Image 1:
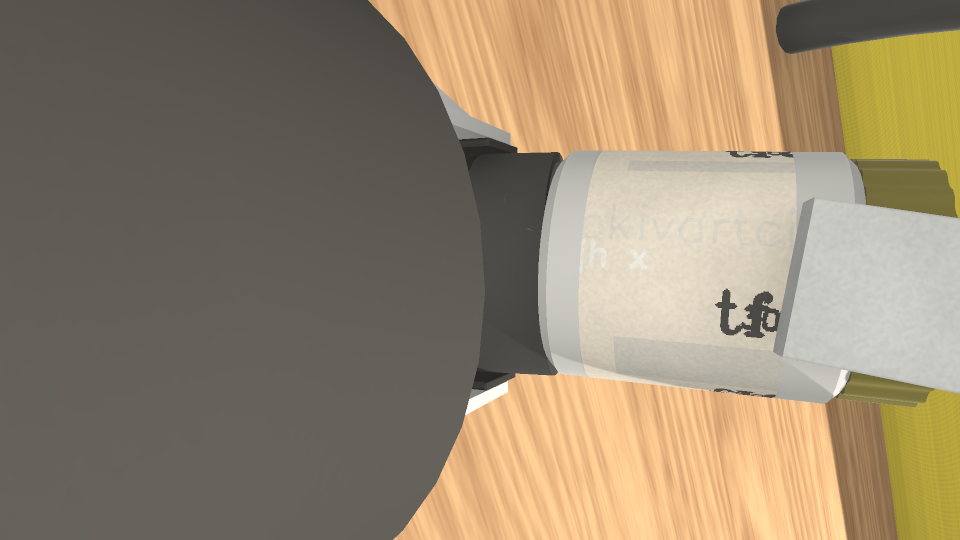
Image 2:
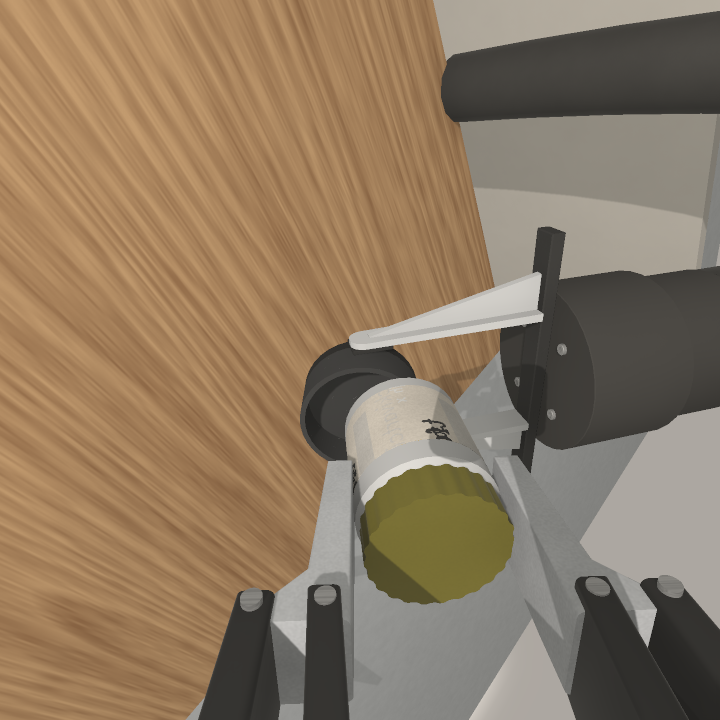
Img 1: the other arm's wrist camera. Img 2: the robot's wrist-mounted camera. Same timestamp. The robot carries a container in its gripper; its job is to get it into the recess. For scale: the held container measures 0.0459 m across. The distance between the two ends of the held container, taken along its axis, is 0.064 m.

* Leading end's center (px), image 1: [562, 262]
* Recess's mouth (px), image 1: [558, 264]
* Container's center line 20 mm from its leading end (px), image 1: [661, 268]
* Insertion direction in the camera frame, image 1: [-0.97, -0.02, 0.24]
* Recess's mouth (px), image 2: [362, 421]
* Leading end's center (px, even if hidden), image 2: [400, 425]
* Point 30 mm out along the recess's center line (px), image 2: [363, 472]
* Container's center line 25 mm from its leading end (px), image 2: [412, 464]
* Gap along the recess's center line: 2.9 mm
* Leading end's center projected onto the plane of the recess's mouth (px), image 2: [400, 420]
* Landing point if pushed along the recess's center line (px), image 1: [549, 261]

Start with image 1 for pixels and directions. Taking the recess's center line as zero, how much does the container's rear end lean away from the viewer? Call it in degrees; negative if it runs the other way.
-5

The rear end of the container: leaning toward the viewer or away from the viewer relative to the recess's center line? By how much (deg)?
Toward, 5°

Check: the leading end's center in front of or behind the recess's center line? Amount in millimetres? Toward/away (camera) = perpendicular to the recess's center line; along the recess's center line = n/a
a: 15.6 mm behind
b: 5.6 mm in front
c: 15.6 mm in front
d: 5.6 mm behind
c

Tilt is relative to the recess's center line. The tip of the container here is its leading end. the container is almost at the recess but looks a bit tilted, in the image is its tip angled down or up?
its tip is angled up.

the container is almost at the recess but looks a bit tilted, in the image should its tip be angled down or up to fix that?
its tip should be angled down.
